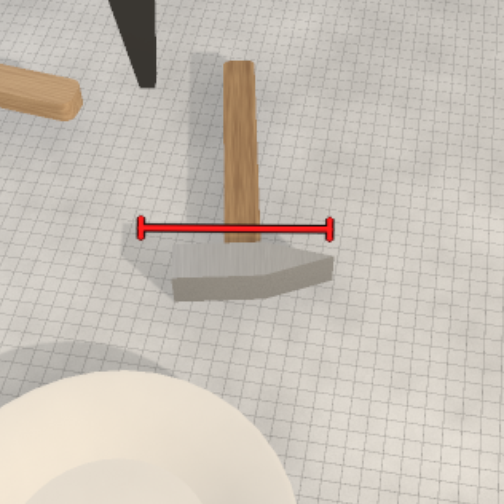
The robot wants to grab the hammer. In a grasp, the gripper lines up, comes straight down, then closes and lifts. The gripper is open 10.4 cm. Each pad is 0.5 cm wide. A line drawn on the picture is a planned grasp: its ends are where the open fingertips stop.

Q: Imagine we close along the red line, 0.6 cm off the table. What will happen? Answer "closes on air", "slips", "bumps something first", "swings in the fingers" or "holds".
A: holds
